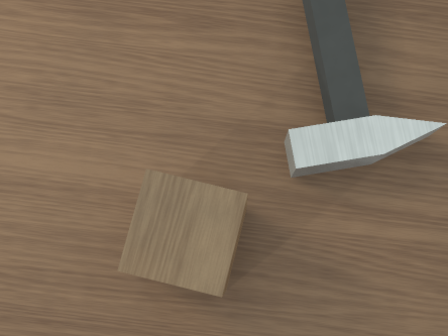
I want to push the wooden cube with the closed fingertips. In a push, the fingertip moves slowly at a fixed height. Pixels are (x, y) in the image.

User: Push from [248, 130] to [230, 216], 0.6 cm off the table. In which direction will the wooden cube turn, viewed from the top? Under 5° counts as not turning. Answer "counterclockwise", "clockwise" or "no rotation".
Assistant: clockwise
